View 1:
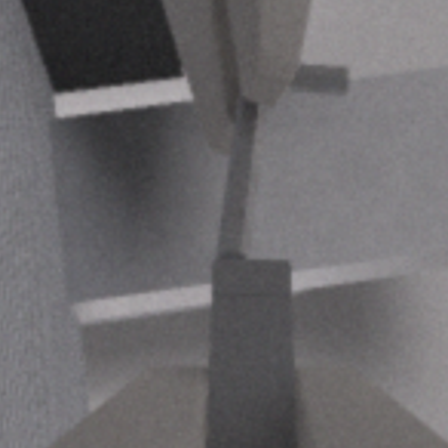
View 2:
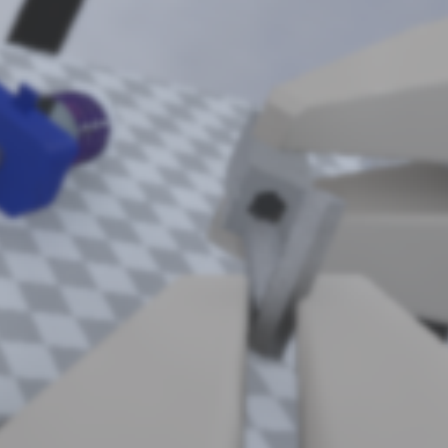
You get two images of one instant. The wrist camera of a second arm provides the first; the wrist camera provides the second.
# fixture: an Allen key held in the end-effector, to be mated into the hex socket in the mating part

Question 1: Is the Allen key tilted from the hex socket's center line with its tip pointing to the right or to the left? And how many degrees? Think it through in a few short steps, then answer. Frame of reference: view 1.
Tip at (232, 261)
30 mm back along its center line: (249, 121)
If it were straight, that would be at (234, 119)
The difference has a component of 15.4 px to the right
At about 6.59 px/mm, that's 15.4 / 6.59 = 2.3 mm
Its tail end leans asin(2.3 / 30) = 4° that way, so its tip points to the left
Final answer: Left, 4°

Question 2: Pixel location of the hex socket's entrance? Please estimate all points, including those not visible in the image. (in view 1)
(251, 282)

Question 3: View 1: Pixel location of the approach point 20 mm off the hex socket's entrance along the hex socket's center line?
(251, 180)

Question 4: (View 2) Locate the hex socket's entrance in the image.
(267, 209)

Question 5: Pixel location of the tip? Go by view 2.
(260, 235)

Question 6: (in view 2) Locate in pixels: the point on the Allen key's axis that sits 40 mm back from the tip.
(270, 325)

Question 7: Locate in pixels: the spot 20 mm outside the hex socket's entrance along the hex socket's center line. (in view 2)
(268, 256)

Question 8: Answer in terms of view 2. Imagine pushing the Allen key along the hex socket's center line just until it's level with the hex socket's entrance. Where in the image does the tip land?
(260, 226)

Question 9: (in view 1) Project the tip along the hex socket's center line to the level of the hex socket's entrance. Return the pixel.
(231, 282)
